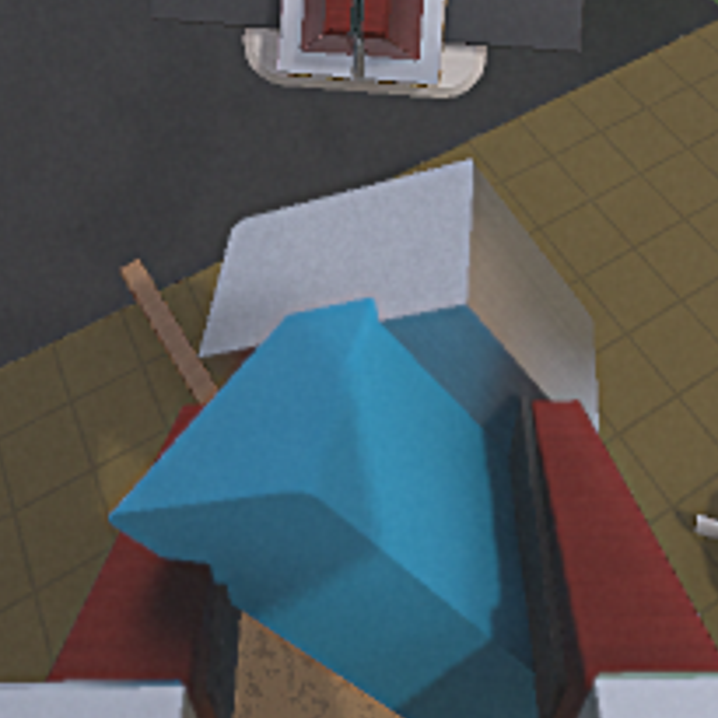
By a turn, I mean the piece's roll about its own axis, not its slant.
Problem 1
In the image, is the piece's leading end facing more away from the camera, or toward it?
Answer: away

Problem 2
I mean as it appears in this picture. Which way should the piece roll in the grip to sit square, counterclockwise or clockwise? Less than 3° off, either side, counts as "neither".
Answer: clockwise
